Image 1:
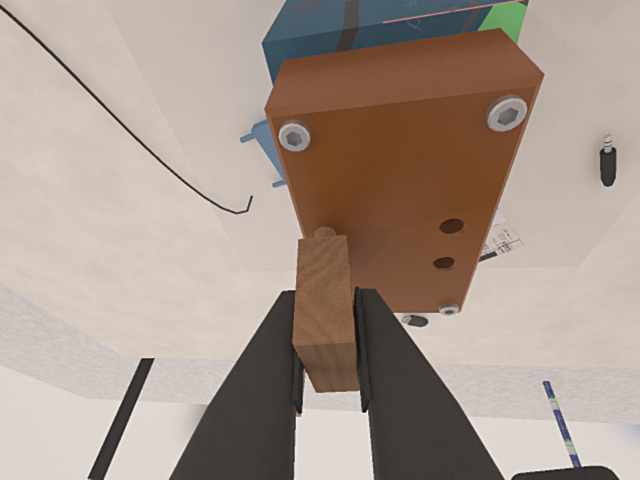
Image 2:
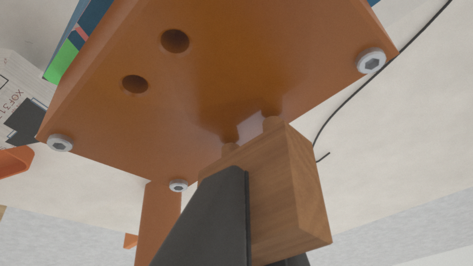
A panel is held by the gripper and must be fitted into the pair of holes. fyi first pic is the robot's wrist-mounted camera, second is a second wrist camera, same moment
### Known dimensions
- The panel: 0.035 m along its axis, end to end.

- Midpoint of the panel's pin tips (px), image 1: [328, 250]
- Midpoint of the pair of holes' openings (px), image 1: [447, 247]
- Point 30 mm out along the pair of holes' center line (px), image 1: [473, 351]
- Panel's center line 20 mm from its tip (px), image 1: [330, 312]
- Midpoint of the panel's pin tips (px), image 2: [251, 135]
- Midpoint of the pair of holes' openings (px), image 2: [153, 66]
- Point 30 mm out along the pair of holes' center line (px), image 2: [134, 184]
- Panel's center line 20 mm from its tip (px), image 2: [253, 196]
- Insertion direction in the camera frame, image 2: [-0.07, -0.78, 0.62]
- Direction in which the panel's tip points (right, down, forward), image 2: [-0.01, -0.75, 0.67]
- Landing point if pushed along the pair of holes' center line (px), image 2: [250, 131]
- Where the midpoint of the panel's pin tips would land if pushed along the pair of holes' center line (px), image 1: [328, 247]
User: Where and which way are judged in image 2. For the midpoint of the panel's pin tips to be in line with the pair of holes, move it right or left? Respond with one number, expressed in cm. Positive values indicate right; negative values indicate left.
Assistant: -2.44
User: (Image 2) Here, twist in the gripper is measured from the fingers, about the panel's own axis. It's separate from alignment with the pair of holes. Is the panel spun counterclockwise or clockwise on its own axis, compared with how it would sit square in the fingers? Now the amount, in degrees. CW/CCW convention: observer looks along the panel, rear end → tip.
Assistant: 5° counterclockwise
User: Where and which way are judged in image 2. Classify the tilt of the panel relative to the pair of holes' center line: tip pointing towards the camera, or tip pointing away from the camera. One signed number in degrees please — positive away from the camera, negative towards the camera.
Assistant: 3
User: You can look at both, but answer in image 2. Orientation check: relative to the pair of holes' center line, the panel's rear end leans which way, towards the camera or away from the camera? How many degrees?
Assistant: 3° towards
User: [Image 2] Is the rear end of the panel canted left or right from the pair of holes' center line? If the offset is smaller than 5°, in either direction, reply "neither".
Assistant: neither
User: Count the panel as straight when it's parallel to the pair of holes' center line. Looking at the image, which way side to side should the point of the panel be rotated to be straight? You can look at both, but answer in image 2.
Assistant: Left
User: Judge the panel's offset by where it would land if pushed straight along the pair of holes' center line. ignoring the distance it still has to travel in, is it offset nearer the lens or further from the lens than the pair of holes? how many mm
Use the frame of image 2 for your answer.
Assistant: further from the lens, 23.9 mm
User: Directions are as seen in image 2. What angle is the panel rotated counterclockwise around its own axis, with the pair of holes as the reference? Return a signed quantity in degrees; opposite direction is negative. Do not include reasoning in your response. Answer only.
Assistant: -2
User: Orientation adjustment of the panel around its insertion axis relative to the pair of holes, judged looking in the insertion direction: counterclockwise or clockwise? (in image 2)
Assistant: counterclockwise
